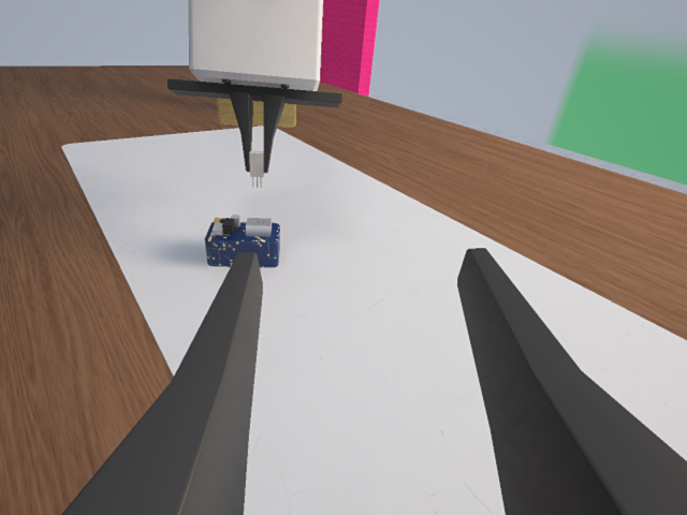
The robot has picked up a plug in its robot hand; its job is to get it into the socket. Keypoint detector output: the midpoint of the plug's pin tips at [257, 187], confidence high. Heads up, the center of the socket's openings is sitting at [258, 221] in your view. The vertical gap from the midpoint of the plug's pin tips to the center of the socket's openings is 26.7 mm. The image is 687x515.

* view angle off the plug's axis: 67°
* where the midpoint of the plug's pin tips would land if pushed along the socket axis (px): [258, 222]
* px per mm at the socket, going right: 1.4
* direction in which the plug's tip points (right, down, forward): [-0.10, 0.84, 0.54]
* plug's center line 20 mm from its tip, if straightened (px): [256, 158]
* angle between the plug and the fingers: 22°
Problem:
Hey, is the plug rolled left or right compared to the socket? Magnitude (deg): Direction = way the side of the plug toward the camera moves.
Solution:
Unclear from this view: somewhere between 34° left and 20° right. A closer look or another angle would help.
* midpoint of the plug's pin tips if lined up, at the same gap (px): [257, 186]
